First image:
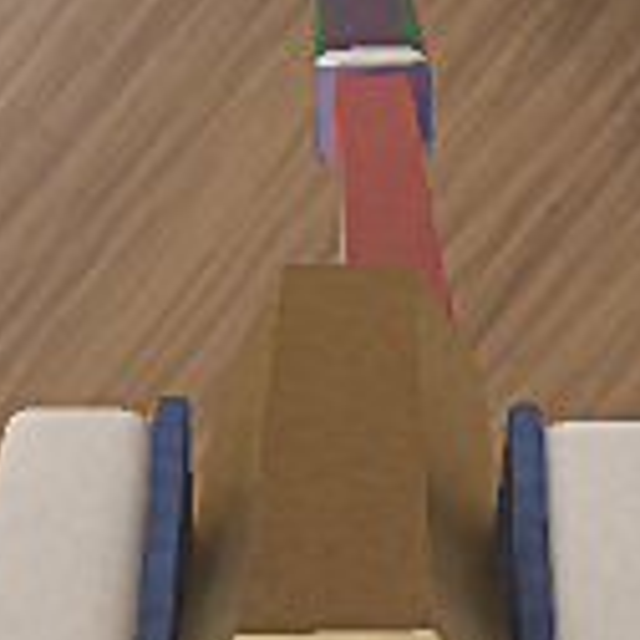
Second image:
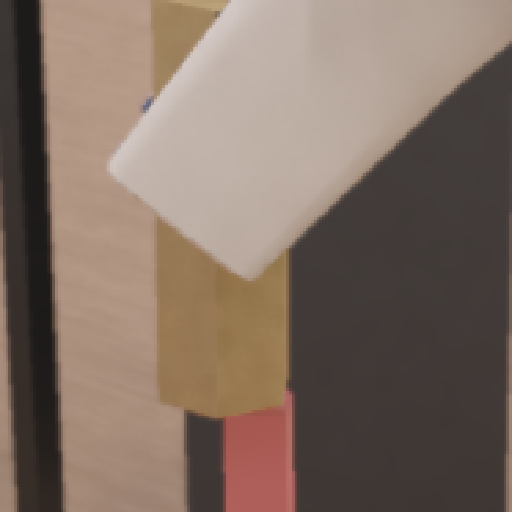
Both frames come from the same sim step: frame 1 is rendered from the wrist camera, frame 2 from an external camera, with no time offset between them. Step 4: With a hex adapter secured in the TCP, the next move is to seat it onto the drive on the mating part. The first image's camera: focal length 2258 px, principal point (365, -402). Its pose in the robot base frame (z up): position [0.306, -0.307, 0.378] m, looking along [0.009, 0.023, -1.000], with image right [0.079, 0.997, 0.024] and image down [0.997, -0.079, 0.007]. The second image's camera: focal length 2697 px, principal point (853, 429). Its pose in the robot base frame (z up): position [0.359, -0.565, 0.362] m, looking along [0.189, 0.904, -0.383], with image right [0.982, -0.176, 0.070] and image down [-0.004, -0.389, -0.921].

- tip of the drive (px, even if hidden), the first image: (407, 415)
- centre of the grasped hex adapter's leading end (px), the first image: (351, 373)
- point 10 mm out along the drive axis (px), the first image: (415, 489)
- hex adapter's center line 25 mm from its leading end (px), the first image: (345, 589)
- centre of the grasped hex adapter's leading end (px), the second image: (223, 391)
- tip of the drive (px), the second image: (258, 398)
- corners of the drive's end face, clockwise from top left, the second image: (233, 388), (286, 389), (283, 409), (228, 408)
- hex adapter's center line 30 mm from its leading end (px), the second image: (222, 104)
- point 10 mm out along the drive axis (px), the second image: (256, 306)
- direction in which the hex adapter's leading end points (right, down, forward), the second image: [-0.09, 0.91, 0.41]
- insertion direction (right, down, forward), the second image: [-0.07, 0.92, 0.38]
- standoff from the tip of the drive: 1.9 mm
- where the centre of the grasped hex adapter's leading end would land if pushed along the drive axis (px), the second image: (224, 409)
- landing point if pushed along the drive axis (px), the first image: (351, 360)
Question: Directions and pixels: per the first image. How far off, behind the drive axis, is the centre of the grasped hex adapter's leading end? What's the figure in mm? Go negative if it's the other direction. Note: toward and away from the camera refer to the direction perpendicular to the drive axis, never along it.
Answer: -3.3
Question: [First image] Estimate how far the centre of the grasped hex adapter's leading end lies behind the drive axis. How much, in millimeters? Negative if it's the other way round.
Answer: -3.3
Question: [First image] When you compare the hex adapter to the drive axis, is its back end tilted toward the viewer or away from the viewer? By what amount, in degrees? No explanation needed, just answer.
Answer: away, 0.9°
